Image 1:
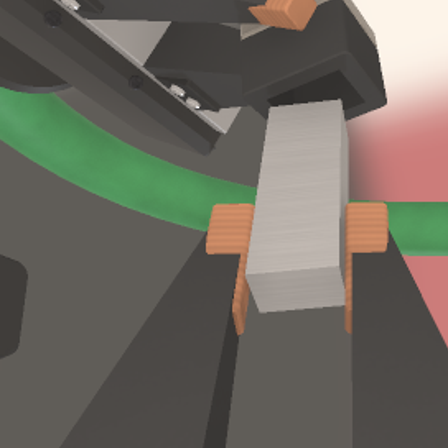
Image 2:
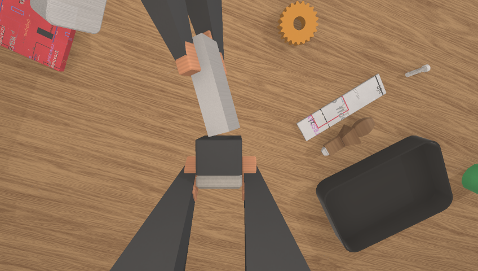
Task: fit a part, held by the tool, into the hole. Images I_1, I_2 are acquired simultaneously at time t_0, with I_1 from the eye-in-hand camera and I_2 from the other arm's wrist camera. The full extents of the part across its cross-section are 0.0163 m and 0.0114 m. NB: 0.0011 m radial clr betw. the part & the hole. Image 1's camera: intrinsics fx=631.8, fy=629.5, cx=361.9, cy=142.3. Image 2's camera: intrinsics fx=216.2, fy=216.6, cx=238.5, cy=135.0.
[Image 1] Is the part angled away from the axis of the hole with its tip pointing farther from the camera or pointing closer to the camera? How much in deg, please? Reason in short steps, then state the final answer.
If it were straight, the part would be seen about 53° from end-on
It's seen about 39° from end-on
Its tail end leans 53 - 39 = 14° closer to the camera, so its tip points farther from the camera
So: farther, 14 degrees

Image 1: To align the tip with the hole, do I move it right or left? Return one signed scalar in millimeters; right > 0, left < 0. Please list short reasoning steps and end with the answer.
Tip at [309, 122], hole at [316, 101]
Gap along the axis ≈ 3.1 mm
Pushed straight in, it lands at [308, 112]
Its miss has a component of 9.2 px left
Scale that way ≈ 4.33 px/mm
Offset = 9.2 / 4.33 = 2.1 mm
So: 2.1

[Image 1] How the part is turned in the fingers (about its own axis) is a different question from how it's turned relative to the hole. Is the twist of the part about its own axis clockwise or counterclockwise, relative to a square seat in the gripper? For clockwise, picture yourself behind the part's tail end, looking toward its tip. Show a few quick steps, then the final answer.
Across its tip, its midline runs from [275, 126] to [344, 118]
Square in the fingers, that would run from [274, 122] to [345, 122]
So it's rolled about 7° counterclockwise
So: counterclockwise

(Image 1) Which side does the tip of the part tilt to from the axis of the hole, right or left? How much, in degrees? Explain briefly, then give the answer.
Tip at [309, 122]
30 mm back along its center line: [302, 219]
If it were straight, that would be at [320, 239]
The difference has a component of 15.2 px left
At about 5.02 px/mm, that's 15.2 / 5.02 = 3.0 mm
Its tail end leans asin(3.0 / 30) = 6° that way, so its tip points right
So: right, 6 degrees

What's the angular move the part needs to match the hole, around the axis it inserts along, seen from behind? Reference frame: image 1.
19 degrees counterclockwise

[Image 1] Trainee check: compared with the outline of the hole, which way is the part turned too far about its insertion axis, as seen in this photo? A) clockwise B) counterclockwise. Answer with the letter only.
A

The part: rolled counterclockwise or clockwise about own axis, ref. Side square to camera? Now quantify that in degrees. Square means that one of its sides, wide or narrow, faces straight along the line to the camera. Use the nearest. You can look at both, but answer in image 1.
counterclockwise, 13 degrees

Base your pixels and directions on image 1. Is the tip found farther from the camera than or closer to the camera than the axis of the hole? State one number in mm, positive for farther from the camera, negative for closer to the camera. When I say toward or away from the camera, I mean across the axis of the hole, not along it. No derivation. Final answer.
3.9

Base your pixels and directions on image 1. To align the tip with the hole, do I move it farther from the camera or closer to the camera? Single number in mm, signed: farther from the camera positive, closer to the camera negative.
-3.9
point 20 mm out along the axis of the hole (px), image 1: [324, 174]
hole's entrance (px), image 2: [220, 137]
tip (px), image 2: [225, 132]
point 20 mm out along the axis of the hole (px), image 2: [220, 99]
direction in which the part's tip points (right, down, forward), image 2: [0.27, 0.96, 0.06]
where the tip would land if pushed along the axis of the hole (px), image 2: [225, 138]

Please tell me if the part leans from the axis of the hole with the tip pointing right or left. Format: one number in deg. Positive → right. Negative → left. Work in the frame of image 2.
15
